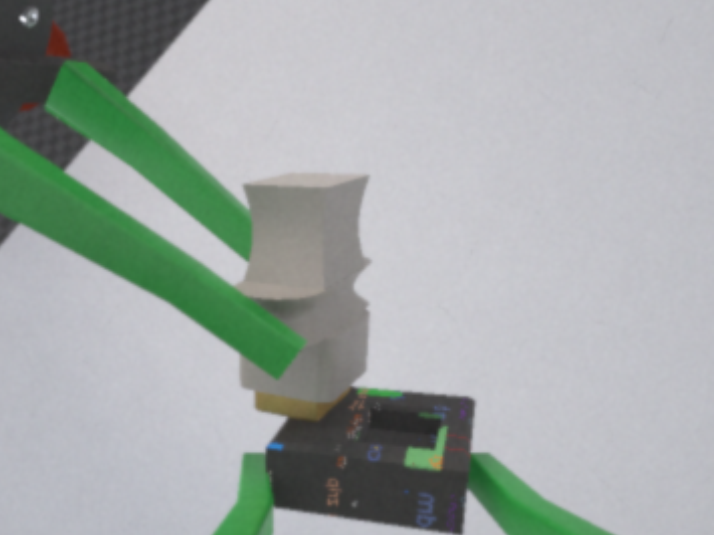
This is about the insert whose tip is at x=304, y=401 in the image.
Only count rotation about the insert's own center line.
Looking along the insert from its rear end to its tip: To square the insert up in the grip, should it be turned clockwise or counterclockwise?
counterclockwise
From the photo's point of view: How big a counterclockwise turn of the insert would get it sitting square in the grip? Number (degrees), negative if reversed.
10
